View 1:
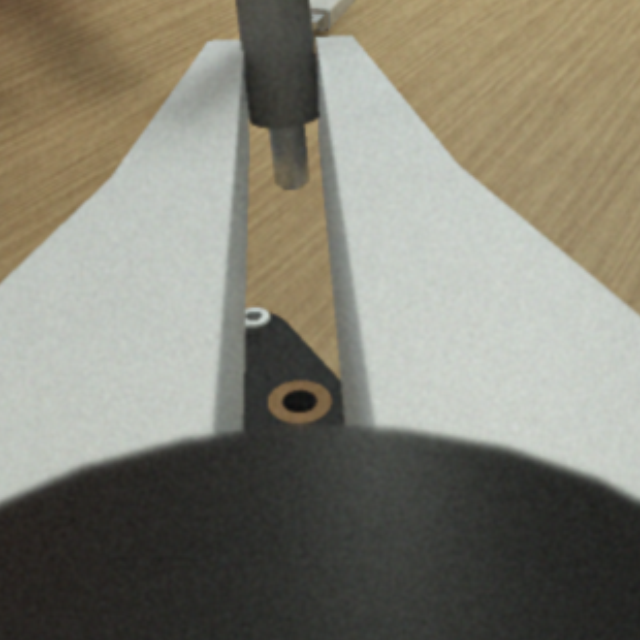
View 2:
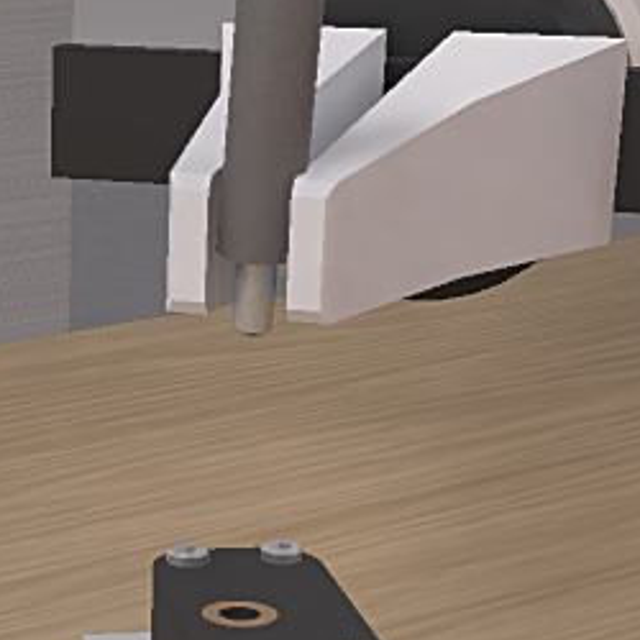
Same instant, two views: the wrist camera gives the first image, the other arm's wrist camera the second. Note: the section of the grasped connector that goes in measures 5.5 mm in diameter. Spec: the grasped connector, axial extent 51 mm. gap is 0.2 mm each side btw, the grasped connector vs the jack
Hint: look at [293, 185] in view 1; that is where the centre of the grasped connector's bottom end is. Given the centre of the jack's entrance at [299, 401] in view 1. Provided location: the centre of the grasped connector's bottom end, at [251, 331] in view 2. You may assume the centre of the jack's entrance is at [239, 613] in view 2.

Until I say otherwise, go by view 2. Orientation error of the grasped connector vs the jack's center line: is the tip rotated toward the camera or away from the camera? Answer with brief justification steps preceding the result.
If it were straight, the grasped connector would be seen about 77° from end-on
It's seen about 70° from end-on
Its back end leans 77 - 70 = 7° toward the camera, so its tip points away from the camera
Answer: Away
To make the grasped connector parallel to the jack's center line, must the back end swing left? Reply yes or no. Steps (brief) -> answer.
Tip at [251, 331]
30 mm back along its center line: [270, 106]
If it were straight, that would be at [261, 100]
The difference has a component of 10.2 px right
At about 7.93 px/mm, that's 10.2 / 7.93 = 1.3 mm
Its back end leans asin(1.3 / 30) = 2° that way, so its tip points left
Answer: Yes
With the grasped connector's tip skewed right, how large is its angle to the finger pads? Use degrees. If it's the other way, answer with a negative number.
-4
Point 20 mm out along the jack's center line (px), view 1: [296, 296]
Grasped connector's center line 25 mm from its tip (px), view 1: [275, 26]
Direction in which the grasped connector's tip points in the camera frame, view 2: [-0.02, 0.87, 0.49]
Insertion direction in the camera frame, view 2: [0.01, 0.93, 0.37]
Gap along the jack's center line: 39.7 mm
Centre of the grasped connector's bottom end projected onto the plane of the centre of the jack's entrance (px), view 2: [239, 613]
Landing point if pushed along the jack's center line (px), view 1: [300, 401]
